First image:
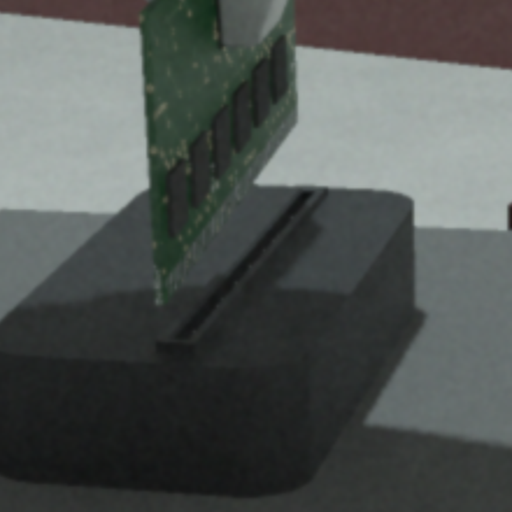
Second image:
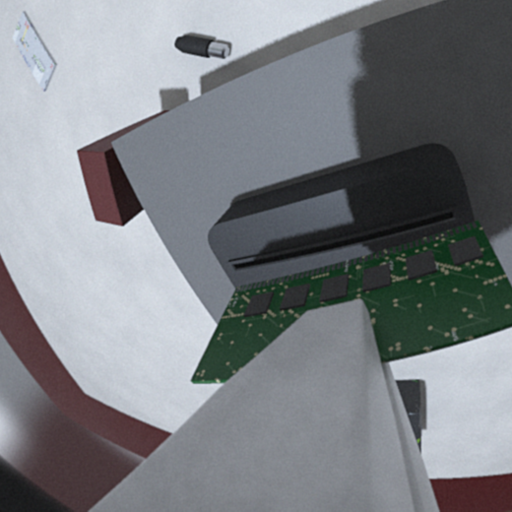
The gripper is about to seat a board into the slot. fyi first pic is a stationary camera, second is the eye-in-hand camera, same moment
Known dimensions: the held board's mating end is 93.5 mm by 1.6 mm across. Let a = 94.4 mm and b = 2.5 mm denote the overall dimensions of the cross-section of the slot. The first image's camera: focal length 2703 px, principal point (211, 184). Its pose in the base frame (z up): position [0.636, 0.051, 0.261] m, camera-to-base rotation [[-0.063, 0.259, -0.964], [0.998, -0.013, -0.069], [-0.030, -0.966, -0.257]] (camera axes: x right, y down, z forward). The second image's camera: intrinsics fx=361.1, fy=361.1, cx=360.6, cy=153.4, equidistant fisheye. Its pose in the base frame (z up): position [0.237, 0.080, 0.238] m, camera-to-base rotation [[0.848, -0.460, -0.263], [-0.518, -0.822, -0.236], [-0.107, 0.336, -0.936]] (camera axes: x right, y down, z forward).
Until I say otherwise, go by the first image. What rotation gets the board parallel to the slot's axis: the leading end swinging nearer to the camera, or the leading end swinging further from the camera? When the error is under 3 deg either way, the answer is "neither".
nearer

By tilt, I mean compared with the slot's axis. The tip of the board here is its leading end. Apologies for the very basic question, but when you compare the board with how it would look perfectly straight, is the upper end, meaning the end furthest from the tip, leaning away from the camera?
No

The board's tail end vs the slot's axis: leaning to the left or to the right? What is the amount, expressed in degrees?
1 deg left

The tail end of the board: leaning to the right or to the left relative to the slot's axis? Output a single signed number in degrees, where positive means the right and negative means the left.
-1

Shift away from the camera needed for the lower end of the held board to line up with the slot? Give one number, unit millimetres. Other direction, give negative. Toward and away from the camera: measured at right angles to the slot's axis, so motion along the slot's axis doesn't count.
8.0

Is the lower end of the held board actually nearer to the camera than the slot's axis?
yes
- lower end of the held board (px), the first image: (233, 205)
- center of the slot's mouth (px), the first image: (249, 256)
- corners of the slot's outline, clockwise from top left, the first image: (301, 189), (313, 190), (188, 336), (173, 335)
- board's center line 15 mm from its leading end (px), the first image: (229, 123)
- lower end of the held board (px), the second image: (348, 261)
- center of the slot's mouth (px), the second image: (332, 247)
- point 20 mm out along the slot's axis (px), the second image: (322, 279)
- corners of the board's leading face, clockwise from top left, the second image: (241, 285), (471, 222), (472, 225), (243, 288)
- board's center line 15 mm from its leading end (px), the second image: (345, 288)
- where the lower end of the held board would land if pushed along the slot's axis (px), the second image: (353, 243)
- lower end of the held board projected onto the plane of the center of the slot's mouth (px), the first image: (235, 269)

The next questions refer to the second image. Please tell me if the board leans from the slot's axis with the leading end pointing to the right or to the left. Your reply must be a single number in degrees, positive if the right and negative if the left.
-4
